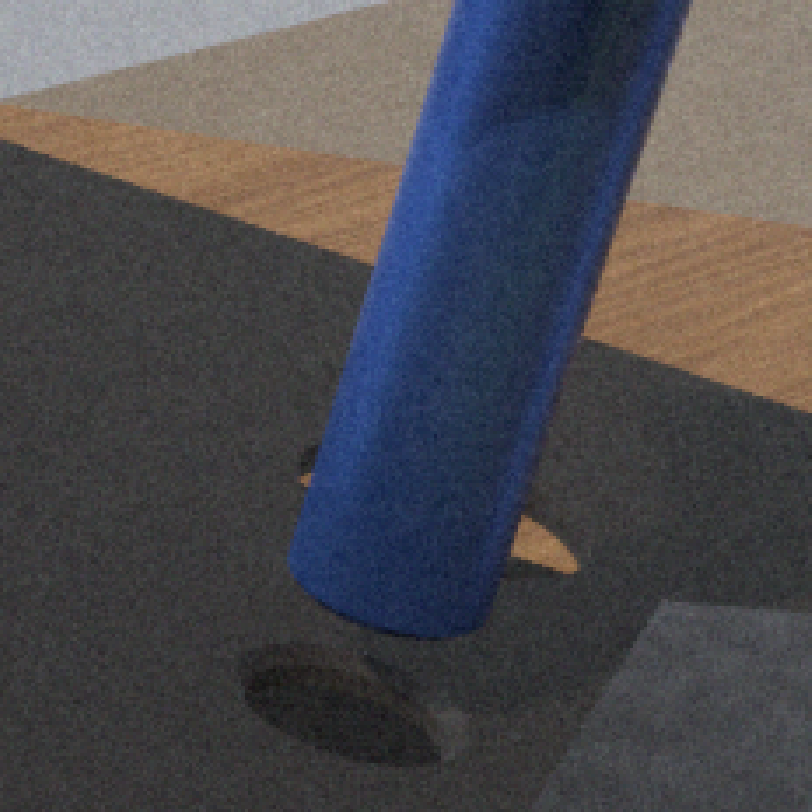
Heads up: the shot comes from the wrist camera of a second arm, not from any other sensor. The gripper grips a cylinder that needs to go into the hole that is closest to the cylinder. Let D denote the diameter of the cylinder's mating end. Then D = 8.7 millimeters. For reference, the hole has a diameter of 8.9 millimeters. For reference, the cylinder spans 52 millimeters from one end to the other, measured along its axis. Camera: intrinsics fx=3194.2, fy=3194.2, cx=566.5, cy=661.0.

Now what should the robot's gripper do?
It's lined up and straight, so guide it straight in.
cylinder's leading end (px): x=386, y=594
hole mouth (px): x=352, y=703
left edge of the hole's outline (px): x=250, y=671
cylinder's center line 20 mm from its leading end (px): x=527, y=145
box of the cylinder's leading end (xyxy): [296, 550, 475, 640]
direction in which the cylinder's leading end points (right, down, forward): [-0.30, 0.87, 0.40]
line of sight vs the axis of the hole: 64.6°
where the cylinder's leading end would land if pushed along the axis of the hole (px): x=352, y=703
